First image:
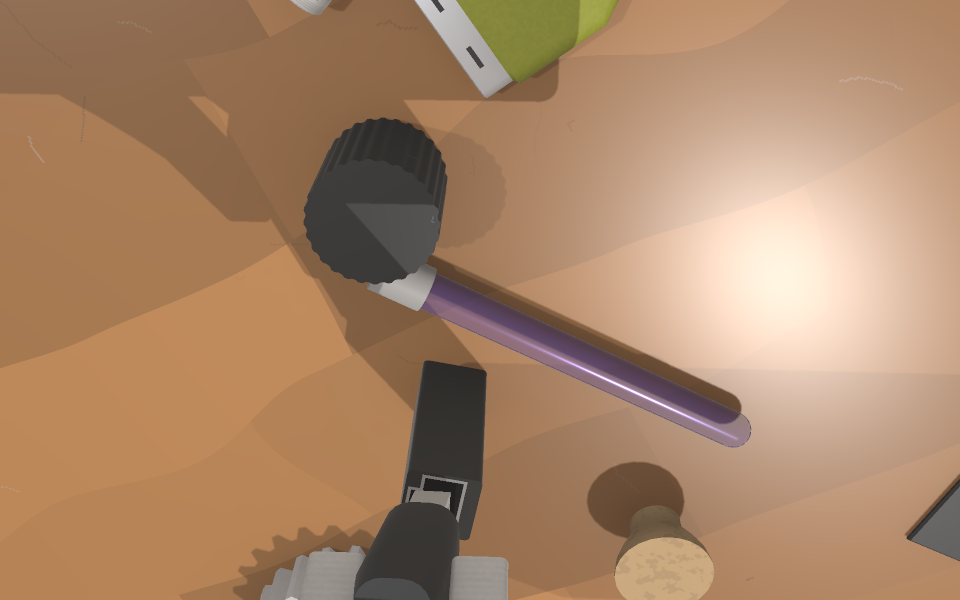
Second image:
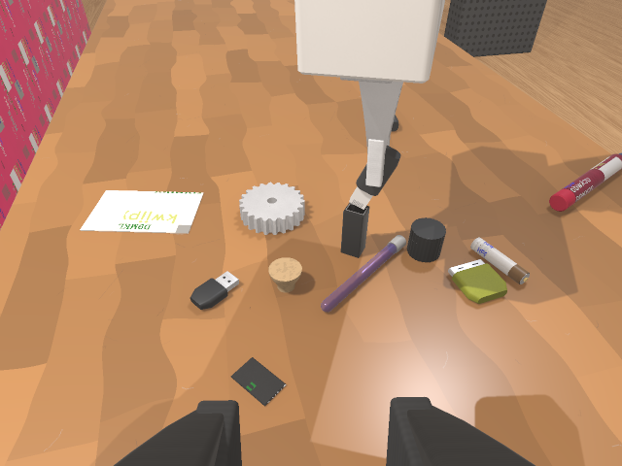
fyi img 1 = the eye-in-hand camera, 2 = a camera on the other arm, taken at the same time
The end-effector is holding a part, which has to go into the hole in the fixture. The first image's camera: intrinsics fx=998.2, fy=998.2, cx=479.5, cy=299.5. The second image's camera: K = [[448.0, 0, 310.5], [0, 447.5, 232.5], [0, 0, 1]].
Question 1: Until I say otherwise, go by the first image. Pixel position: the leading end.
(432, 521)

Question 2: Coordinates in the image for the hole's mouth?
(439, 505)

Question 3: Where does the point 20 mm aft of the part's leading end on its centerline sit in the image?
(417, 560)

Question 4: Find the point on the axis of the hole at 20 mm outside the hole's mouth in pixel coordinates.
(431, 582)

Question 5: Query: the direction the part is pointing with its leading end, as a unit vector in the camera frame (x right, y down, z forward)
[0.07, -0.10, 0.99]

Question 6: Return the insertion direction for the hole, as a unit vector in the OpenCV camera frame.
[0.03, -0.48, 0.88]

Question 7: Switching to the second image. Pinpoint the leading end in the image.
(357, 203)

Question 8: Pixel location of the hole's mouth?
(356, 209)

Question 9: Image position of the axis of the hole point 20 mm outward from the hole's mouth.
(358, 185)

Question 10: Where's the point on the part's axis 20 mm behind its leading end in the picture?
(370, 182)

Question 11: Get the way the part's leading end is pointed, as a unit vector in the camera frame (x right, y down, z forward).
[-0.39, 0.67, 0.64]

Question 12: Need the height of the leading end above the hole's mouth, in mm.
4 mm

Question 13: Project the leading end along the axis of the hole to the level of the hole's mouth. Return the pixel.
(356, 208)

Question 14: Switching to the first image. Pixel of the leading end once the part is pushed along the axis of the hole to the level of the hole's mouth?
(433, 506)

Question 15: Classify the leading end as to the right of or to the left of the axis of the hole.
left

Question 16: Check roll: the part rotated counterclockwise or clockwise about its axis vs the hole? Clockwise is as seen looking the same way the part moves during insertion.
counterclockwise

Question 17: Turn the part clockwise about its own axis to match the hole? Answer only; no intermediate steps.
yes

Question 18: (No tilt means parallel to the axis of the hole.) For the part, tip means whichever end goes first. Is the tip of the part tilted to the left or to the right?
The tip is tilted to the right.

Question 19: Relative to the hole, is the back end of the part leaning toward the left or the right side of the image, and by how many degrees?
Toward the left side, 5 degrees

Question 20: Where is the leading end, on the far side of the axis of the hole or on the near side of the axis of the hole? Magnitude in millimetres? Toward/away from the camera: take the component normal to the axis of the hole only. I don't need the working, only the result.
0 mm

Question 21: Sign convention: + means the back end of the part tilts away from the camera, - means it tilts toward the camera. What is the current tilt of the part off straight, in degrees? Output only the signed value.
-22
